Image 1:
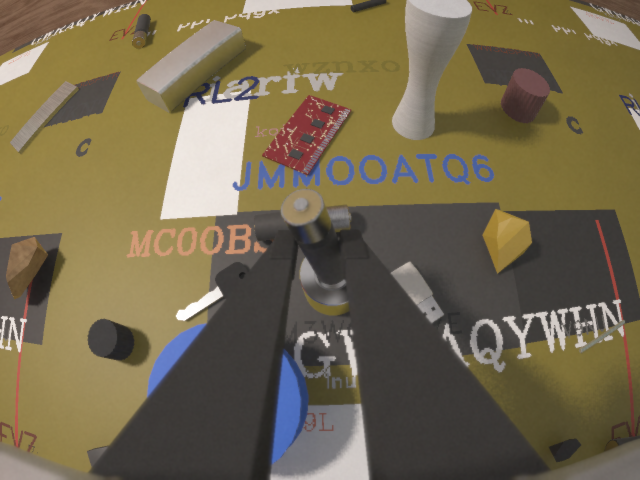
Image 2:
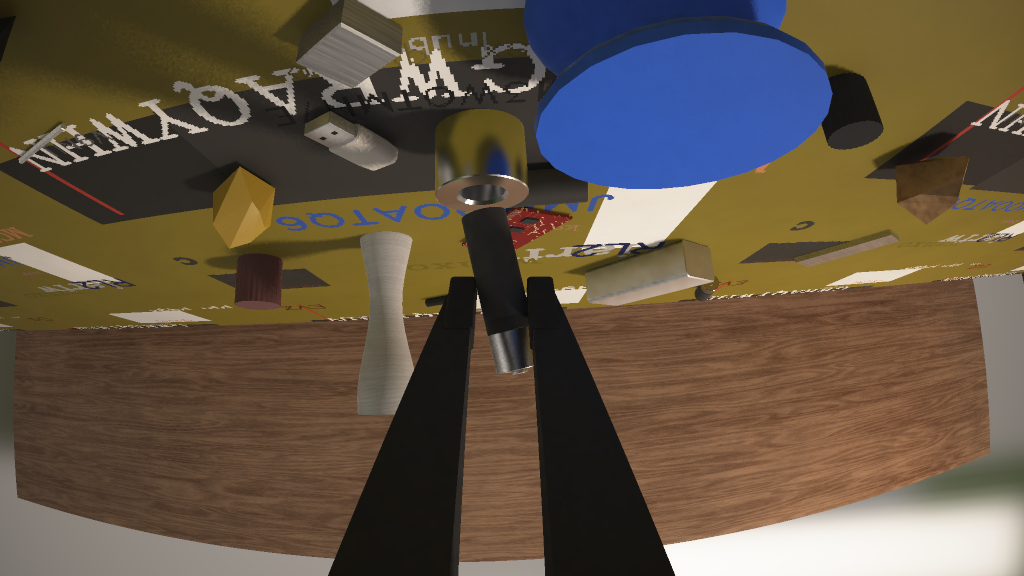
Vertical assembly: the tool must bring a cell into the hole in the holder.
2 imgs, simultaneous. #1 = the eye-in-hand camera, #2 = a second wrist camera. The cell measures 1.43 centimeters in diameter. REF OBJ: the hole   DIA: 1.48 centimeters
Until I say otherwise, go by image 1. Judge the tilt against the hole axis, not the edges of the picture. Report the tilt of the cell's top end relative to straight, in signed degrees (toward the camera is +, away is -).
-7°
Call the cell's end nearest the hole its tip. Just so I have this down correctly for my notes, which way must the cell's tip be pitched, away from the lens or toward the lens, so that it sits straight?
Away
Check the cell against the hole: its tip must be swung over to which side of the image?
Left
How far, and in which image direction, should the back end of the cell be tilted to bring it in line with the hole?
10° to the right
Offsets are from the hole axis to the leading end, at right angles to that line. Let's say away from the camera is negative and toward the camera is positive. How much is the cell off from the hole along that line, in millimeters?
+0.9 mm
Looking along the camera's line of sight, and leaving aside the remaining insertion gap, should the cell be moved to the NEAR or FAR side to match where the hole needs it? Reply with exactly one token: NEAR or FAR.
FAR
